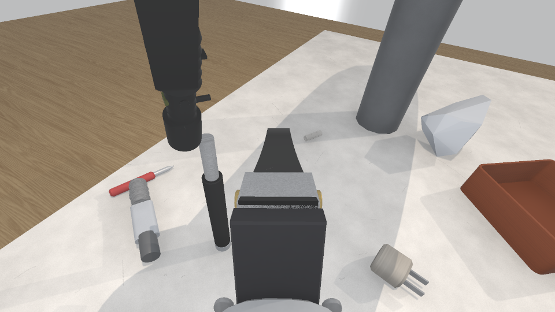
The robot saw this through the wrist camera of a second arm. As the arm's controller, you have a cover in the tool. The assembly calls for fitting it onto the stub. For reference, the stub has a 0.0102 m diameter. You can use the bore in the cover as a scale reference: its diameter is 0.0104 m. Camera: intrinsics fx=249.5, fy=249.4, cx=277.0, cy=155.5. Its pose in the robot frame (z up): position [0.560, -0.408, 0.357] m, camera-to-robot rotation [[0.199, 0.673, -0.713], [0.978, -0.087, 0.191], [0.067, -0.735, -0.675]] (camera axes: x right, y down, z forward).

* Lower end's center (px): (184, 138)
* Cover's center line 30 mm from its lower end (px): (181, 103)
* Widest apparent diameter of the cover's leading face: 34 px
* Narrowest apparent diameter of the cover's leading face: 27 px
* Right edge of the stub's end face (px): (213, 136)
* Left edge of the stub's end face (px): (197, 139)
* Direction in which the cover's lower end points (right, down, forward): [-0.25, 0.50, 0.83]
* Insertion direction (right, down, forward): [-0.07, 0.73, 0.67]
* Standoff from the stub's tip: 7.8 mm
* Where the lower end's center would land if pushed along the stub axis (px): (187, 148)
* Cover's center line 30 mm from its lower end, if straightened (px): (173, 91)

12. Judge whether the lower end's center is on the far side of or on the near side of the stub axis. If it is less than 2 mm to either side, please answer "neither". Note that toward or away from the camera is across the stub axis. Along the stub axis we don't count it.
Near side

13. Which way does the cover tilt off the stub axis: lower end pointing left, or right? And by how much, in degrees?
Left, 5 degrees

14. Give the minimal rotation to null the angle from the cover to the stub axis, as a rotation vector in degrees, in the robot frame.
[8, -18, 0]

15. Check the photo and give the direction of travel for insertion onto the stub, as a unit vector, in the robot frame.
[0.00, 0.00, -1.00]

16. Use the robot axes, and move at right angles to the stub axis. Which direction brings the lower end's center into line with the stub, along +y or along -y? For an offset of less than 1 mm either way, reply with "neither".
+y

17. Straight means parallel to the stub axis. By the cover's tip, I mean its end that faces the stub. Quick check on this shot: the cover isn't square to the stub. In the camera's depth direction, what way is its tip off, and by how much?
Away from the camera, 19°

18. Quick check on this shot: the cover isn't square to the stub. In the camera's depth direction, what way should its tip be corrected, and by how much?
Toward the camera, 19°
